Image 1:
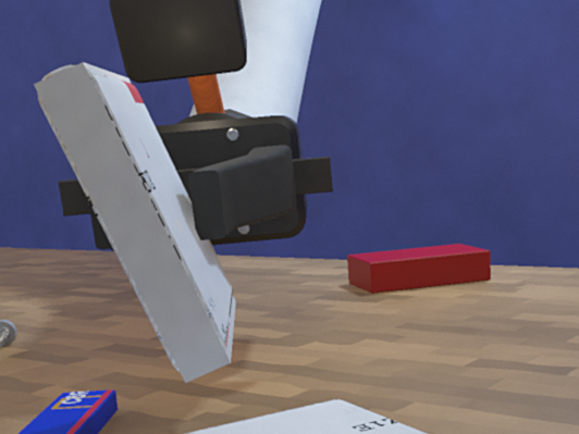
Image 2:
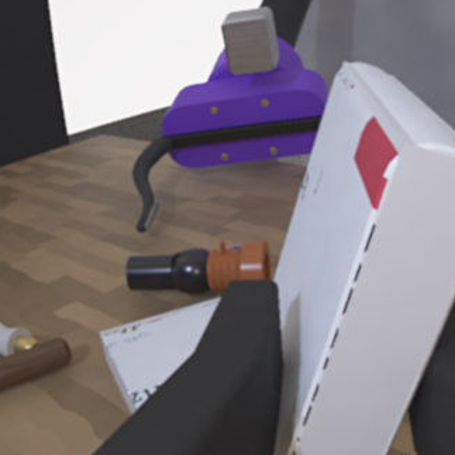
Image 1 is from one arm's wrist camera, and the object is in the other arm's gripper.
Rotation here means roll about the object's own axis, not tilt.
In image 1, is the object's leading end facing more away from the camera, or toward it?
toward

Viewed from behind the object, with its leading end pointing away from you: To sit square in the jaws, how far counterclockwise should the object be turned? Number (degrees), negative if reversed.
19
